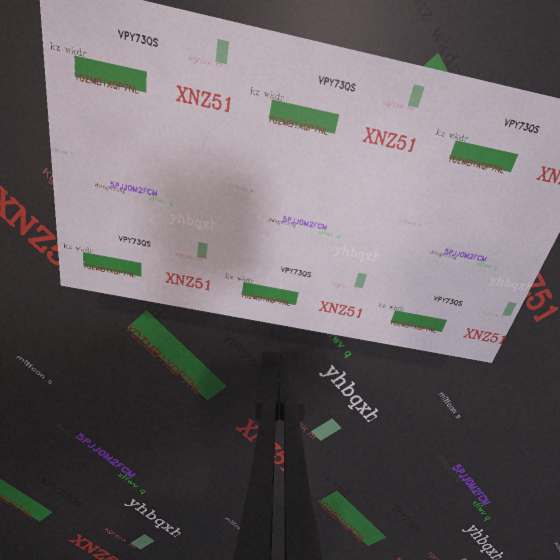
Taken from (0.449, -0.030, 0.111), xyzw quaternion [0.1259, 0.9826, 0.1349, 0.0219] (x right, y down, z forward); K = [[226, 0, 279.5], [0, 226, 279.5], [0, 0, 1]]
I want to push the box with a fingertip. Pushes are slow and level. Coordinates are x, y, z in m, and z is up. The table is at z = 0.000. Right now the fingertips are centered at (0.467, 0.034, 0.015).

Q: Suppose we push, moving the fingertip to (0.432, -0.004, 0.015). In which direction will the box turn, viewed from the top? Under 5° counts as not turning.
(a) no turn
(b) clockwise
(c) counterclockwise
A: c
